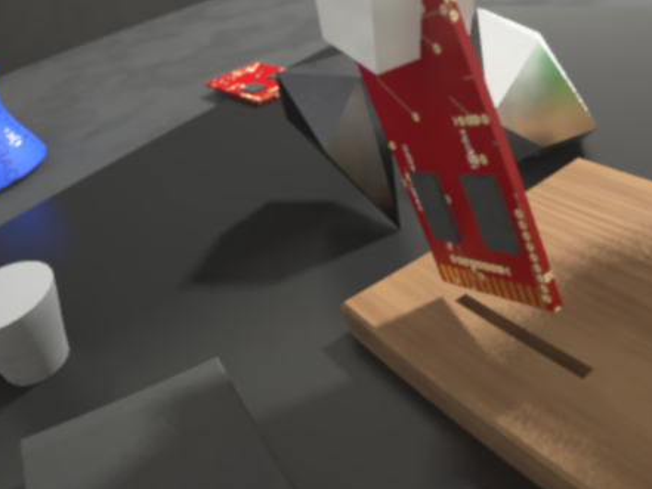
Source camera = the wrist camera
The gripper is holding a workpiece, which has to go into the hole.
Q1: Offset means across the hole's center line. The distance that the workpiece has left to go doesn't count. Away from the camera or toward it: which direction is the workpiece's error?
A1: Away from the camera.

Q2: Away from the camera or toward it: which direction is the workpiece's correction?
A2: Toward the camera.

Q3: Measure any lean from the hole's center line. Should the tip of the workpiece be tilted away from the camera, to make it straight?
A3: Yes

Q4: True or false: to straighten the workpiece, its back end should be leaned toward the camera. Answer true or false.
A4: true

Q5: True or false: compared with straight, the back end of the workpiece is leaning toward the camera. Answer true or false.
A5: false

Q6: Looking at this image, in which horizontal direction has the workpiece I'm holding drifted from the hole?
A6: To the left.

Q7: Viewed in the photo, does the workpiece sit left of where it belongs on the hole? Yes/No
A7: Yes

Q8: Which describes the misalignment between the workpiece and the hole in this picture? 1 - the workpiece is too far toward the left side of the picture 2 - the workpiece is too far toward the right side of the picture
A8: 1

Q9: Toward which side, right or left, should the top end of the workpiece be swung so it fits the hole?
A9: right
